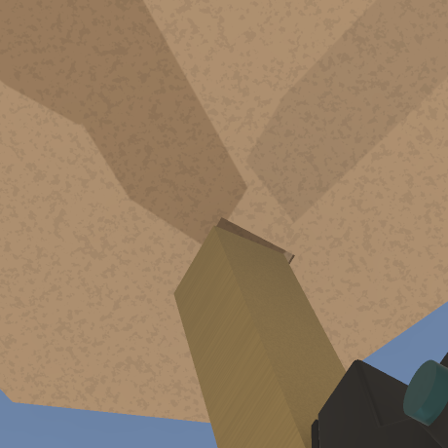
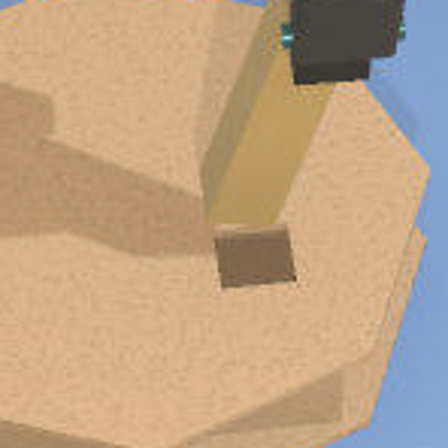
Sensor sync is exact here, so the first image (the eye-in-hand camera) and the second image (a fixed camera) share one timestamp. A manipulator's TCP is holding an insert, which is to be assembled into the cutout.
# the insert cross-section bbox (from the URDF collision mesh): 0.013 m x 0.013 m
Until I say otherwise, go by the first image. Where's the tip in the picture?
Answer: (229, 273)
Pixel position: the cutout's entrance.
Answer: (238, 270)
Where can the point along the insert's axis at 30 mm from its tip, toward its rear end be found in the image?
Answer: (275, 388)
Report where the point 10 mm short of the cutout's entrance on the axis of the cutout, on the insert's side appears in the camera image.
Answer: (235, 294)
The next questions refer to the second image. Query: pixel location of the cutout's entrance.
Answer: (254, 255)
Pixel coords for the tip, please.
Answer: (236, 199)
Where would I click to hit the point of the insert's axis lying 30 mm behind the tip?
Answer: (282, 90)
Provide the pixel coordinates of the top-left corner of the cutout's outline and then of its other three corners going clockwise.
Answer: (212, 230), (287, 222), (296, 281), (221, 289)
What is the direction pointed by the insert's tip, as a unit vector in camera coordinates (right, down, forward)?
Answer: [-0.32, 0.68, 0.65]
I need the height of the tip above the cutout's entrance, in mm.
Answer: 12.6 mm
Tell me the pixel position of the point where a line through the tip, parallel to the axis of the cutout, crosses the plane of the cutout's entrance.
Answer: (236, 241)
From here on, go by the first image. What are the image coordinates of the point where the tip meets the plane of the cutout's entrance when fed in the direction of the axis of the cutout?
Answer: (234, 244)
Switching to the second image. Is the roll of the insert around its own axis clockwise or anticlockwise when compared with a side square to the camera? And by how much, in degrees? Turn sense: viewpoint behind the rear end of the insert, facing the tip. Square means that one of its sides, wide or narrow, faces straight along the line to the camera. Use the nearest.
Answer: Anticlockwise, 23°
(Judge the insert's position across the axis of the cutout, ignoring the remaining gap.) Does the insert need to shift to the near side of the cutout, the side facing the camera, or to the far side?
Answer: near
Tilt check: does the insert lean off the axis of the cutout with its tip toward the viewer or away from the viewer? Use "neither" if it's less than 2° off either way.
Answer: Toward
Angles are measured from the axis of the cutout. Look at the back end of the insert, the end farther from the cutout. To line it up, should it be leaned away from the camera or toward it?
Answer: Toward it
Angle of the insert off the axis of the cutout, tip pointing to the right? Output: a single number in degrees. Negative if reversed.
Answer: -16
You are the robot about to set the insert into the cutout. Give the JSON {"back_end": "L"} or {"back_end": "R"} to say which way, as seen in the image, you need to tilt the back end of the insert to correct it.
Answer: {"back_end": "L"}
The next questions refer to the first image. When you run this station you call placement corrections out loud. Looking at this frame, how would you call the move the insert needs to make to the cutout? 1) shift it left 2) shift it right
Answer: 2
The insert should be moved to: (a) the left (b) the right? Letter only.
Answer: b
